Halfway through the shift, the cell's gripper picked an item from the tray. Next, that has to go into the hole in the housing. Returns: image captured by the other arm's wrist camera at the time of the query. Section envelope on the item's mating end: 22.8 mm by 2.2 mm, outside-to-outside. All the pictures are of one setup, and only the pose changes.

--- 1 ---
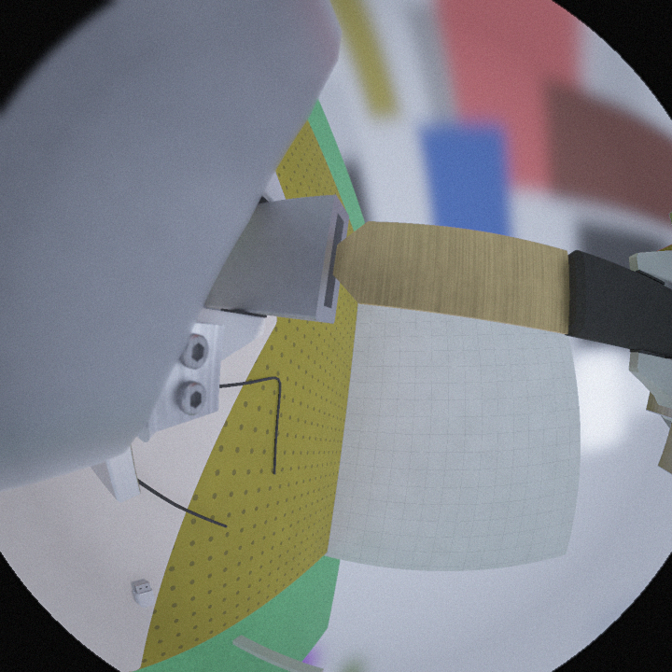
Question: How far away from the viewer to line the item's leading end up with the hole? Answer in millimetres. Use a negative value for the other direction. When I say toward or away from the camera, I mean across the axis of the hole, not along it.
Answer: 0.0
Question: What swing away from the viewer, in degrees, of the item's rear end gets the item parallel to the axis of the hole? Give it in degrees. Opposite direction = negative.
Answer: 0

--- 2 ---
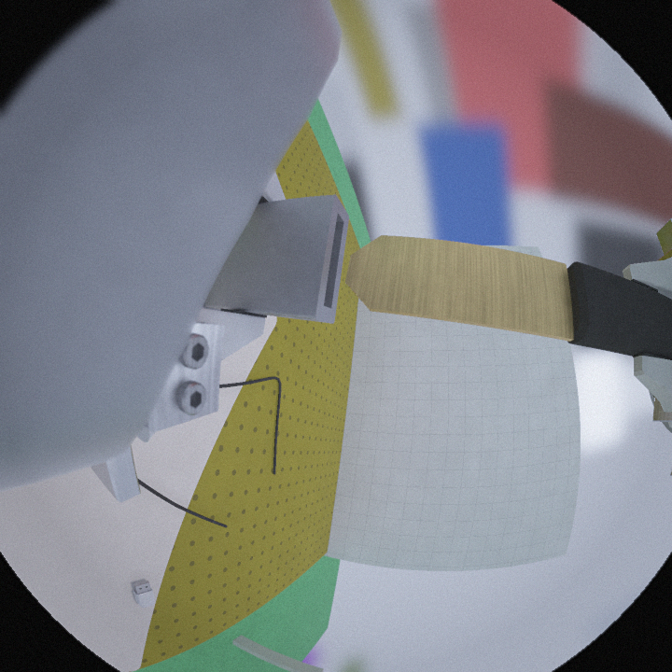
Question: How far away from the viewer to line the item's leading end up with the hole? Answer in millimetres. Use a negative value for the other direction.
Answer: -2.7
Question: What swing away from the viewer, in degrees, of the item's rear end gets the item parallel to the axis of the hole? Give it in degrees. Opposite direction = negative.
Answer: 0

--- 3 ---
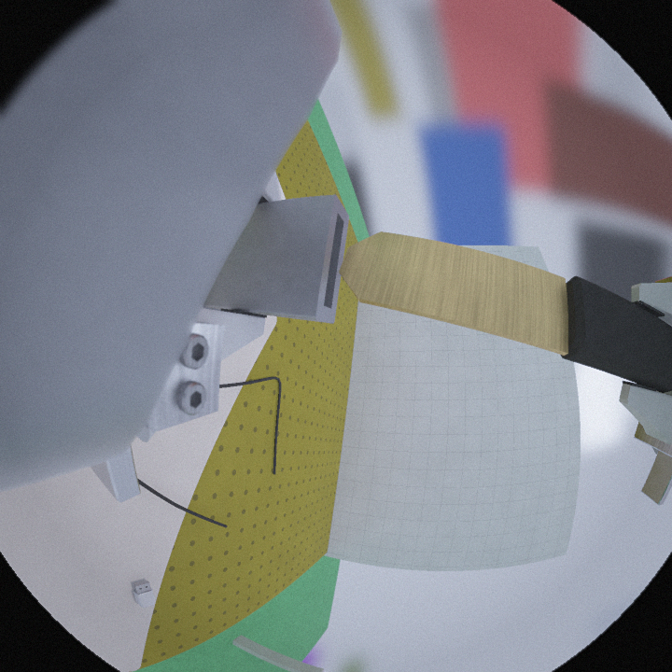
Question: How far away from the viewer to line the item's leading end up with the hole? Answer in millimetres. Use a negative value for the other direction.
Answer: -2.9
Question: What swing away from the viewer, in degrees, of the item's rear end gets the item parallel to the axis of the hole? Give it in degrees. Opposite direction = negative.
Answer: +2
